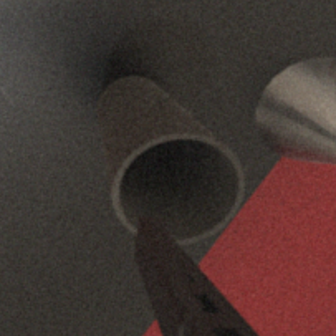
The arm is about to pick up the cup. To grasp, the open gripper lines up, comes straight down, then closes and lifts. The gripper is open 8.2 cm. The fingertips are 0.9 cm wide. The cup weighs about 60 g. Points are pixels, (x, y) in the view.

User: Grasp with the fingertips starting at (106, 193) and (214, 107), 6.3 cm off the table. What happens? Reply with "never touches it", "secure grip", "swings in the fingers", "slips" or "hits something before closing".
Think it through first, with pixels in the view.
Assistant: Way in: clear.
The fingers overlap it by 3.3 cm from their tips.
Width at the pads: 6.7 cm
Once gripped, the pads press on it head-on.
Weight: about 60 g
Center of mass: (150, 141), 0.3 cm horizontally from the middle of where it's gripped
The pads can hold that.
Answer: secure grip
